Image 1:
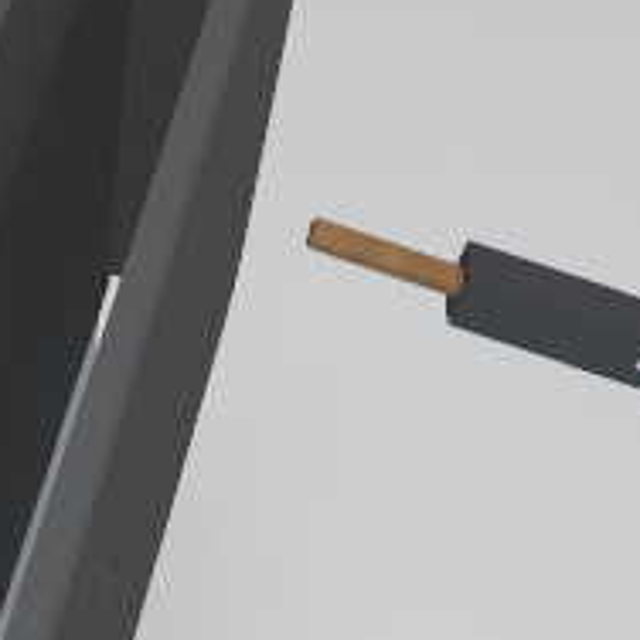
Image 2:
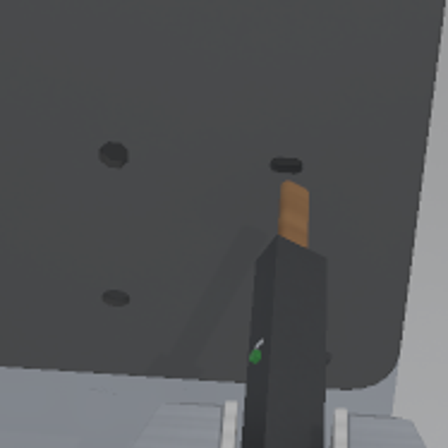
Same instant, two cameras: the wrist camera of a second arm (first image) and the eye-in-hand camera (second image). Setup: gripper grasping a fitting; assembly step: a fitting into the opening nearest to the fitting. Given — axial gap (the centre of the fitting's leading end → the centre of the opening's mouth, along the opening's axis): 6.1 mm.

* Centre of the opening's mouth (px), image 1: [234, 226]
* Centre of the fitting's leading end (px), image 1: [310, 232]
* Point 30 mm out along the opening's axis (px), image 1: [607, 316]
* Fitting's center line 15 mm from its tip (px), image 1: [486, 291]
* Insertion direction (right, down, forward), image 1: [-0.95, -0.25, 0.20]
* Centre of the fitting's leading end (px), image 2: [294, 190]
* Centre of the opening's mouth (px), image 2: [286, 165]
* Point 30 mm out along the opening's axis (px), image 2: [278, 303]
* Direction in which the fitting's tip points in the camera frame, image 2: [0.07, -0.65, 0.76]
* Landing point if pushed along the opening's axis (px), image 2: [296, 165]
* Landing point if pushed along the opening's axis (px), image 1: [237, 214]
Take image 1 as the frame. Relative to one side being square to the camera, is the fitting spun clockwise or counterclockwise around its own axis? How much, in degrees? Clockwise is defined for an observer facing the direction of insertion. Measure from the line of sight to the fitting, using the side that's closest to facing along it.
Unclear from this view: somewhere between 20.0° counterclockwise and 56.0° counterclockwise. A closer look or another angle would help.
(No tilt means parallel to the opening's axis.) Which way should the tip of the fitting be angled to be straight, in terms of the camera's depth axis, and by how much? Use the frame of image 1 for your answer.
Away from the camera, 7.4°
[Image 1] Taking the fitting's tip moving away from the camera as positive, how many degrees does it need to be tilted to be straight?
7.4°
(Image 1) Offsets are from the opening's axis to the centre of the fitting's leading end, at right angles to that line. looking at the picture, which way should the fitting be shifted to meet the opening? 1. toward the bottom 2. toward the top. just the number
1
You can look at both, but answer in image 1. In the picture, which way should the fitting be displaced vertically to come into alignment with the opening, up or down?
Down
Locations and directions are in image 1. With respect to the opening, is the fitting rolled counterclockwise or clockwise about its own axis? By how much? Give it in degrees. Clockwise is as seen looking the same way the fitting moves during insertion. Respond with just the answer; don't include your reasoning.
28.7° clockwise
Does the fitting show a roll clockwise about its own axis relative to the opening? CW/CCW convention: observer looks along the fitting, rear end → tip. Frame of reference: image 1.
Yes
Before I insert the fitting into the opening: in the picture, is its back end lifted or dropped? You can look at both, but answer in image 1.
Dropped
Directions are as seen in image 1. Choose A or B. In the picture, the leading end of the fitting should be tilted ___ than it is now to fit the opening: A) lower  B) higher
A
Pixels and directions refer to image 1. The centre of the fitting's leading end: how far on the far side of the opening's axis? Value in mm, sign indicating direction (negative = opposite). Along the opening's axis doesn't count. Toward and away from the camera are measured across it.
1
